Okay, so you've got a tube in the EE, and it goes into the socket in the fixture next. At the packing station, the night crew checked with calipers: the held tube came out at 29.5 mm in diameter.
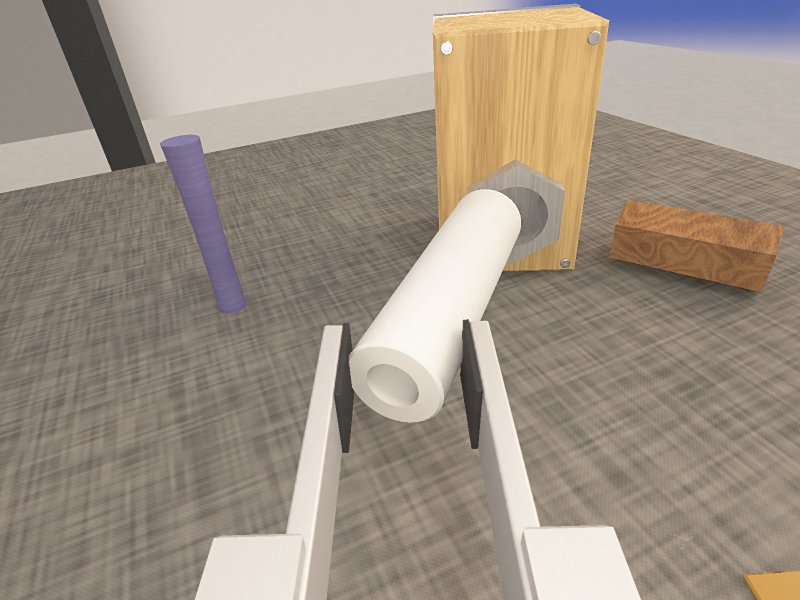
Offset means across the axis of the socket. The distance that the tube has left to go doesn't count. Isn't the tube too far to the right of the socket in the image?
No
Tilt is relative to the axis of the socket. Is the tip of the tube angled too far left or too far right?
Too far right
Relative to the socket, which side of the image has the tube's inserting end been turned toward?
Right
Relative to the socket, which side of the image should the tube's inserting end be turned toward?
Left
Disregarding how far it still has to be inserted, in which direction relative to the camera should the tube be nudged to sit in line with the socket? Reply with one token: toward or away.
away
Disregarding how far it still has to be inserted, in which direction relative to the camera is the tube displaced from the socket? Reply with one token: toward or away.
toward
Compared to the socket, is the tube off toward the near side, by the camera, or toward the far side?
Toward the near side, 9 mm.
